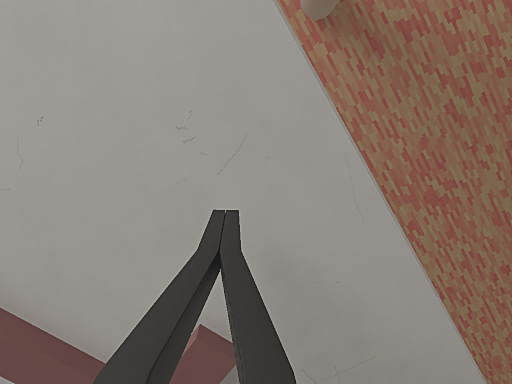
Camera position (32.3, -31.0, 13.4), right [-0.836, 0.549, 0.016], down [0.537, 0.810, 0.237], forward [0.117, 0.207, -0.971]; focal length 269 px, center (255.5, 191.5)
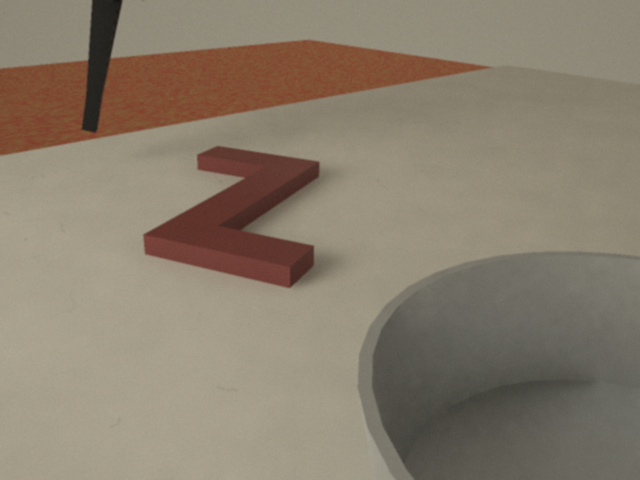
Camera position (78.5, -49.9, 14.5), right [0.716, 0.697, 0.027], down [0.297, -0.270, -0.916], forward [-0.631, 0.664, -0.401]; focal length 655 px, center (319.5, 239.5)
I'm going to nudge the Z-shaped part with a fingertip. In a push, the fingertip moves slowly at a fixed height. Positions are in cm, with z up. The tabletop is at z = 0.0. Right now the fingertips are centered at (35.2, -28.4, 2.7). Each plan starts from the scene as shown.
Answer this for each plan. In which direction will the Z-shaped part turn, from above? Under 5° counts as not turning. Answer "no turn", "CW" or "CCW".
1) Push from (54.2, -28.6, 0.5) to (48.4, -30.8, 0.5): CW
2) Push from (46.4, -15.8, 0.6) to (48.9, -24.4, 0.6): no turn
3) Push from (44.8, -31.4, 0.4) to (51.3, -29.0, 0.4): CCW
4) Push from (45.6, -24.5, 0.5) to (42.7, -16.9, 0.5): CW
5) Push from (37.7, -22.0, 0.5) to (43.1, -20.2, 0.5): CW
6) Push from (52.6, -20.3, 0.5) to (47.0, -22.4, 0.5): CCW
